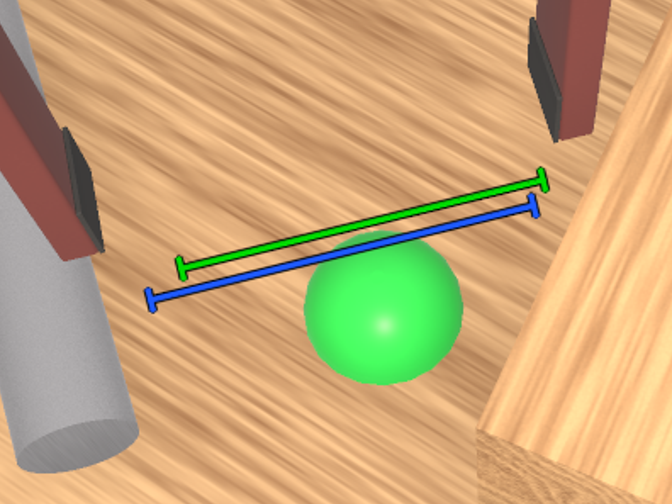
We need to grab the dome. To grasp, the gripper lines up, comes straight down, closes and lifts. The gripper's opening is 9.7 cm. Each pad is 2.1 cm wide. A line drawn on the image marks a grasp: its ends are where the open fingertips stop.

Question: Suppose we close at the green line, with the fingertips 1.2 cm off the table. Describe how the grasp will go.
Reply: It slips out of the fingers as they lift.
